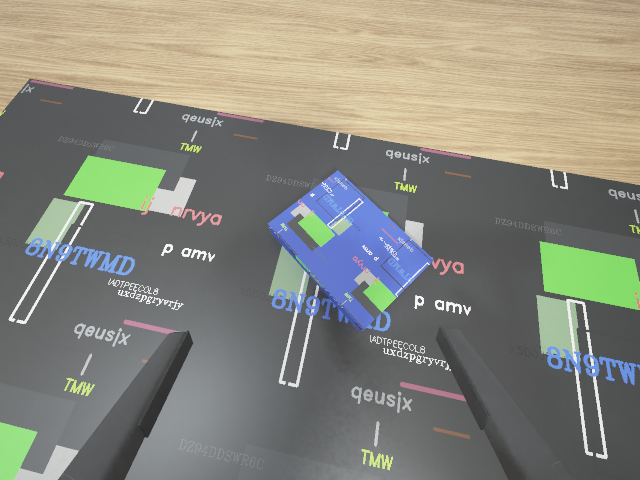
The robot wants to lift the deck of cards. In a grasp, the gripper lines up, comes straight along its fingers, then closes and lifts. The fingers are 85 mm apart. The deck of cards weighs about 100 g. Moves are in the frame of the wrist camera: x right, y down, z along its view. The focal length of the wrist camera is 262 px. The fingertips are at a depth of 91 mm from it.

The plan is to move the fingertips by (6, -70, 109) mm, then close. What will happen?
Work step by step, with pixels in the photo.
Open fingertips: (269, 191) and (381, 190)
Their height above the table: 16 mm
Way in: clear.
The fingers overlap it by 9 mm from their tips.
They meet a corner or a slope.
That's too steep for friction to hold.
Answer: It slips out of the fingers as they lift.
